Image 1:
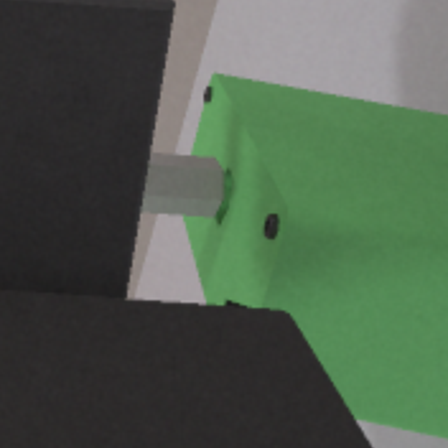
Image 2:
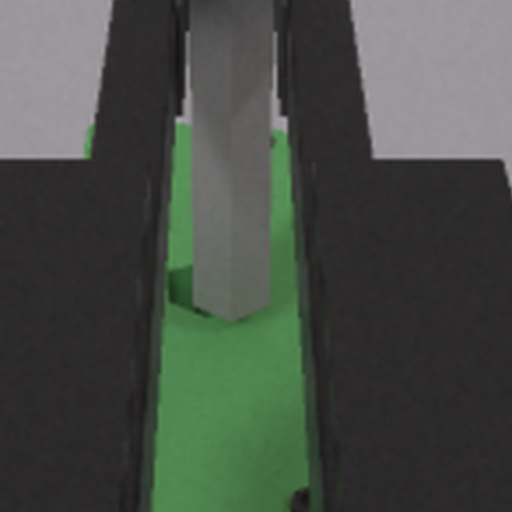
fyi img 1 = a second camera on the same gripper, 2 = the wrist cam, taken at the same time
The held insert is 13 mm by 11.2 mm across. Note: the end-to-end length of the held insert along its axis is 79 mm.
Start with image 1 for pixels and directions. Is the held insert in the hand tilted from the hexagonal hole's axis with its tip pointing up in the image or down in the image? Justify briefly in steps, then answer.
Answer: Tip at (217, 187)
10 mm back along its center line: (170, 184)
If it were straight, that would be at (170, 178)
The difference has a component of 5.6 px down in the image
At about 4.67 px/mm, that's 5.6 / 4.67 = 1.2 mm
Its back end leans asin(1.2 / 10) = 7° that way, so its tip points up in the image
Final answer: up
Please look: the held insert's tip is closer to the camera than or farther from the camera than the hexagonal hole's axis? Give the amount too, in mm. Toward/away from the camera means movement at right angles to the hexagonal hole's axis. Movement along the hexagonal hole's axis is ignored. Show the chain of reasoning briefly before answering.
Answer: Image 1: tip at (217, 187), hexagonal hole at (223, 196)
Image 2: tip at (231, 291), hexagonal hole at (206, 286)
Let g be the gap along the axis, d the offset away from image 1's camera, and s the offset downward in image 1
s ≈ -1.7 mm
In image 1 it looks 1.5 mm out along the axis: 0.98 g + 0.22 d = 1.5
In image 2 it looks 3.8 mm across the axis (right is positive): -0.42 d - 0.91 s = 3.8
Solving: g = 2.7 mm, d = -5.4 mm
Final answer: 5.4 mm closer
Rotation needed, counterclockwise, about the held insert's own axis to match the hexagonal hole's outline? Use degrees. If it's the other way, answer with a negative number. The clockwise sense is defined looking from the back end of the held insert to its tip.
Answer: 2
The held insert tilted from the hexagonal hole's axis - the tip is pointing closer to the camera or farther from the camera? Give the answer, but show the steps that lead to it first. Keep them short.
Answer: If it were straight, the held insert would be seen about 78° from end-on
It's seen about 72° from end-on
Its back end leans 78 - 72 = 6° closer to the camera, so its tip points farther from the camera
Final answer: farther
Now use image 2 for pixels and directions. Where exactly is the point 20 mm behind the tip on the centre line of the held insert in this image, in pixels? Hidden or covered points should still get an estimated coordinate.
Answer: (231, 183)
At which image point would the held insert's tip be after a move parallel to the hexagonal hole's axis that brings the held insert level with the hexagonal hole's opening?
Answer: (230, 307)
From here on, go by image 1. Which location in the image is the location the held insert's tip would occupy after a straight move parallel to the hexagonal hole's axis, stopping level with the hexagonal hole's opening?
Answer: (230, 190)
